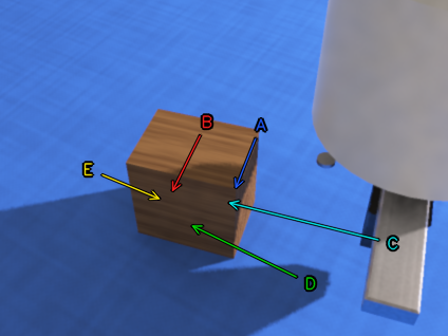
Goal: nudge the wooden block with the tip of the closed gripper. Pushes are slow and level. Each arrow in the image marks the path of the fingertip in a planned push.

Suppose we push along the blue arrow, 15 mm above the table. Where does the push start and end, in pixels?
From (255, 138) to (236, 187)

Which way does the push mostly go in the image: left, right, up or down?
down

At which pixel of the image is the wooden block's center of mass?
(195, 183)

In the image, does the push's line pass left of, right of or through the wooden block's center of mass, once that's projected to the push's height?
Right of it

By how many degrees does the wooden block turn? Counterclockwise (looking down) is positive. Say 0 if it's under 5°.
-42
